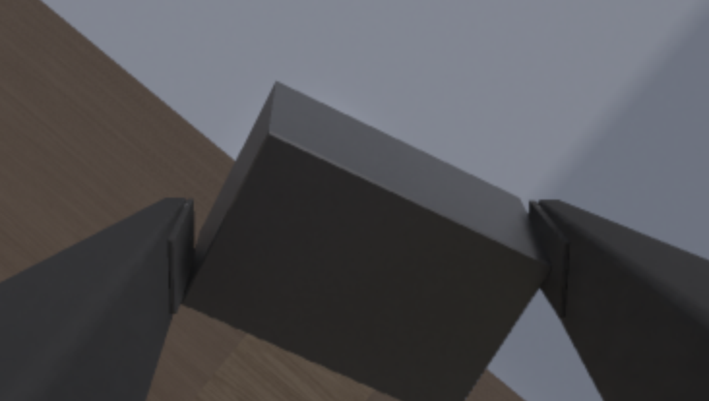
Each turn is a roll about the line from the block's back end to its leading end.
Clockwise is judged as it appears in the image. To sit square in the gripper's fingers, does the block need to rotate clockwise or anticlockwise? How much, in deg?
Anticlockwise, 26.5°
